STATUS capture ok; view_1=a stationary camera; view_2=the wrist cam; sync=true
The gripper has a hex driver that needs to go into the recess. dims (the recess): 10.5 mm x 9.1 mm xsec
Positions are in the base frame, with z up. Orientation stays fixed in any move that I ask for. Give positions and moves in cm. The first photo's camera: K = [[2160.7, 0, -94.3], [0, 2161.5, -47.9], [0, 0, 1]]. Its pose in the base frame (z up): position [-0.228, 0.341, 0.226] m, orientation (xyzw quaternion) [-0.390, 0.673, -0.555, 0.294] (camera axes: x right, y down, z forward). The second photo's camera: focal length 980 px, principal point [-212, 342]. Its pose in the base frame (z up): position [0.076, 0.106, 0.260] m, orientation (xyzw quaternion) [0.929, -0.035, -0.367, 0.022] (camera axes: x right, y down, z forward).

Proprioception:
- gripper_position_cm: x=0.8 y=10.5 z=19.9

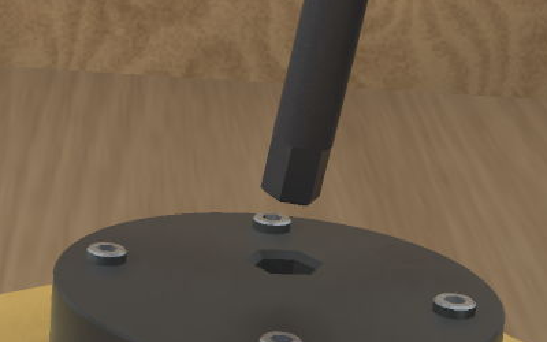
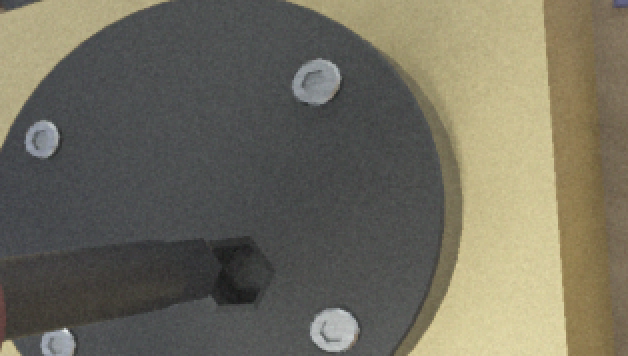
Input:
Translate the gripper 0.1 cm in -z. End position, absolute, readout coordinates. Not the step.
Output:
x=0.8 y=10.5 z=19.8
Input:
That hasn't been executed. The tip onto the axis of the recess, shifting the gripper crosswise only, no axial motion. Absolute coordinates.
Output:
x=0.9 y=10.4 z=19.9
